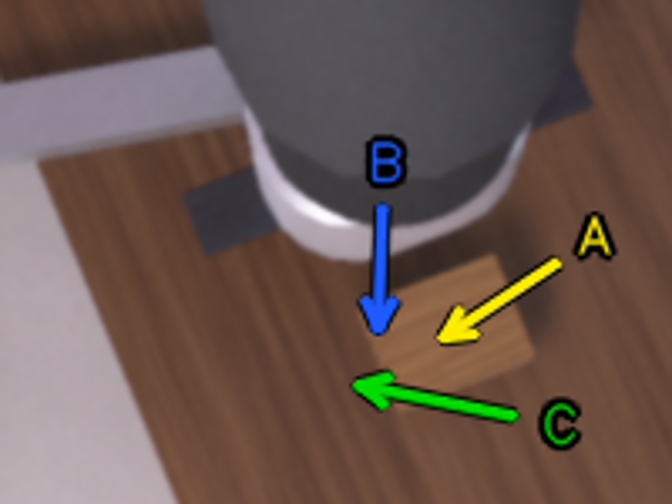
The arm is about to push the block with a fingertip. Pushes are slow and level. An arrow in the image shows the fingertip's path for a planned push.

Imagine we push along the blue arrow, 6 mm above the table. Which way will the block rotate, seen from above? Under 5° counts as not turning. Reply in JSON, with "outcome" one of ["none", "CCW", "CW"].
{"outcome": "CCW"}
